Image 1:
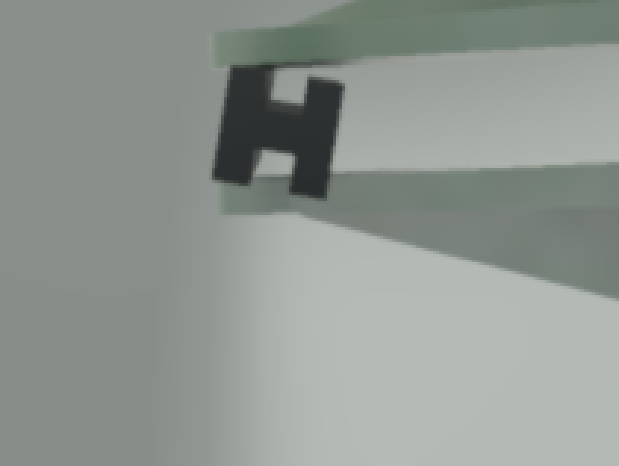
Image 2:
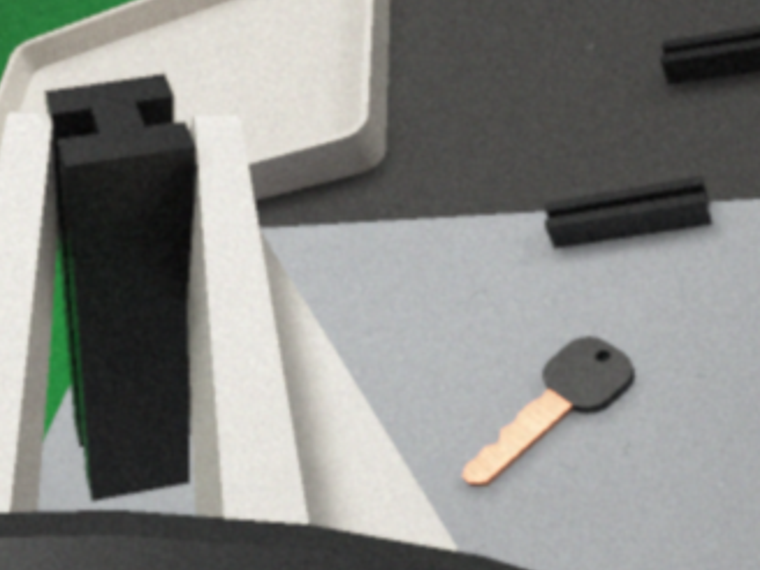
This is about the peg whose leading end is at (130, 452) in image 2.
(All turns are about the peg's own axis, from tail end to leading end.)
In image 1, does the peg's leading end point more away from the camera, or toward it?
Toward
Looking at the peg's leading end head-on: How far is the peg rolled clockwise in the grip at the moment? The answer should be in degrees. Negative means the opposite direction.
13
